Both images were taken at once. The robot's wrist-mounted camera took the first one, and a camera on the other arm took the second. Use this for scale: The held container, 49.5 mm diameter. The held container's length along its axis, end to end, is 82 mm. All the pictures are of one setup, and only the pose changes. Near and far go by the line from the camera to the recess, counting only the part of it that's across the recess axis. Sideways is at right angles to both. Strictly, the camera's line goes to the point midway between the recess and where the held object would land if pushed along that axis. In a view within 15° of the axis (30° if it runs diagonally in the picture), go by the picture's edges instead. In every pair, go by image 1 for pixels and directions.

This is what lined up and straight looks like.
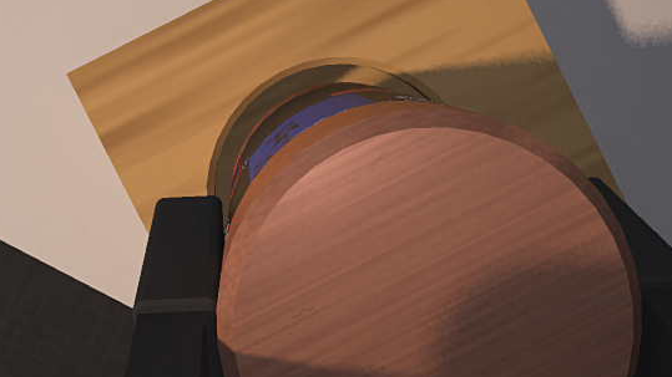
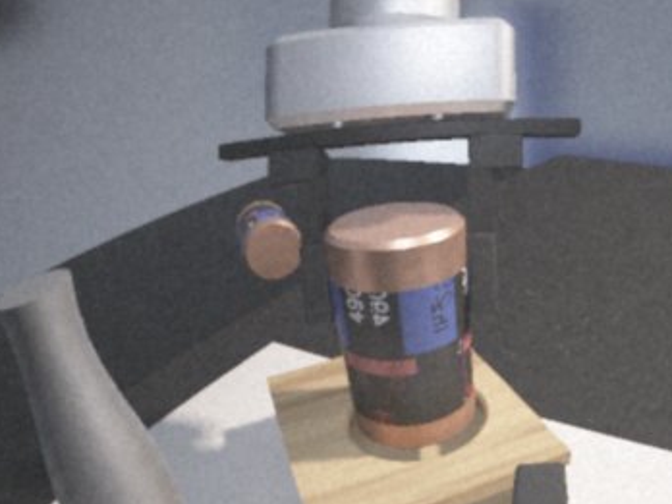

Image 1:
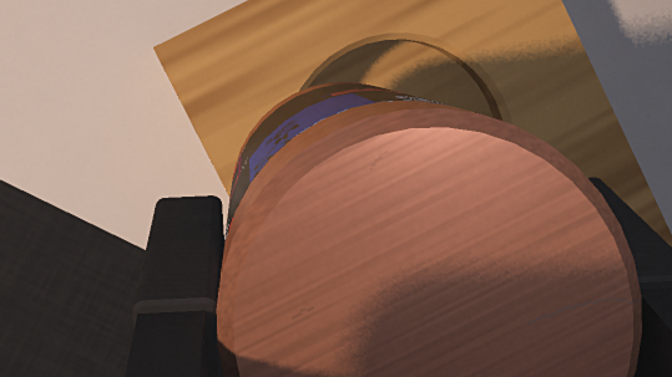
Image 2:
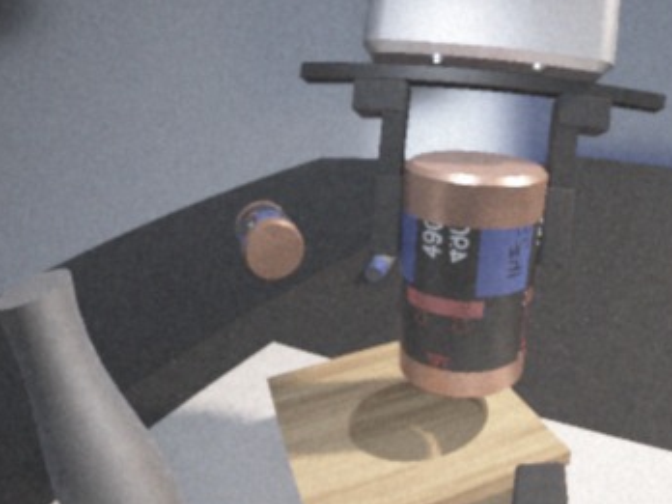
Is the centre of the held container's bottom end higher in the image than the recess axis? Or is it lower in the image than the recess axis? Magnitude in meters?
0.014 m lower
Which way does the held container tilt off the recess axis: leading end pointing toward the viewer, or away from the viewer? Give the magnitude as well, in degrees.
6° away
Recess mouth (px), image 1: (400, 153)

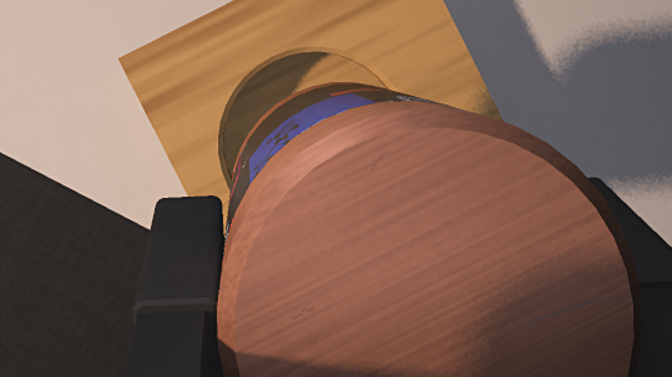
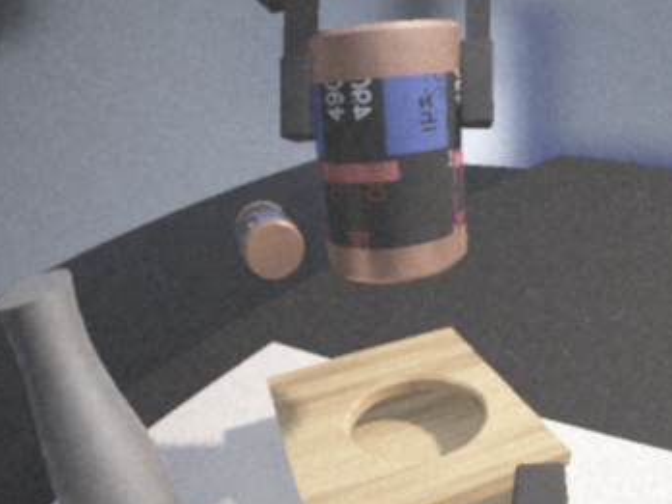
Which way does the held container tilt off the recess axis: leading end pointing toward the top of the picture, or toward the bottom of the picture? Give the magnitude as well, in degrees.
0°
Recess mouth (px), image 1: (315, 143)
